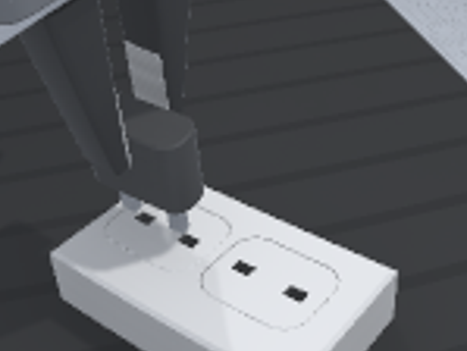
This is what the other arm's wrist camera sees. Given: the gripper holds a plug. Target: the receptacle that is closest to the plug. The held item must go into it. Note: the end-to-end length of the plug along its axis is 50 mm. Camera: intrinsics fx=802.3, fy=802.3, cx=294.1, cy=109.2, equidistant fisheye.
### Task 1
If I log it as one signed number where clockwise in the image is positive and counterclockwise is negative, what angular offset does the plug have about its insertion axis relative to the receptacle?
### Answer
-6°
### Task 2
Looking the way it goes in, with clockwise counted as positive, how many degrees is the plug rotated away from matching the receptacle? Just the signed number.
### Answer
-6
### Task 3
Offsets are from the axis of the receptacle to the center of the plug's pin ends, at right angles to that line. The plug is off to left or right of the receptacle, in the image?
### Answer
Left
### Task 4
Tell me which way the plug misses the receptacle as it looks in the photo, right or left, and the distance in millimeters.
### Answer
Left, 3 millimeters
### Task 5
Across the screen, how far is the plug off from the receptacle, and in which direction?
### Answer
3 mm to the left
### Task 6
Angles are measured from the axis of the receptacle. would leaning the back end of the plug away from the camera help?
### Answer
yes
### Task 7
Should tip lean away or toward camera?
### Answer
toward
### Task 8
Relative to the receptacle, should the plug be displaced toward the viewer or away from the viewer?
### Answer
Toward the viewer
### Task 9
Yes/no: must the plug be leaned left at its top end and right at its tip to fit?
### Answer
no
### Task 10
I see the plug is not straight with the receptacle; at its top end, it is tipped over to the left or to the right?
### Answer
It is tipped to the left.
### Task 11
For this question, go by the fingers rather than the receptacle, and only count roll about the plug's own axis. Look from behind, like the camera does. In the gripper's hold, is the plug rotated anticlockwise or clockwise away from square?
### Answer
It's rotated anticlockwise by 6 degrees.
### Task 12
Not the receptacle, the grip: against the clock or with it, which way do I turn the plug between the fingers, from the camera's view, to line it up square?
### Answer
with
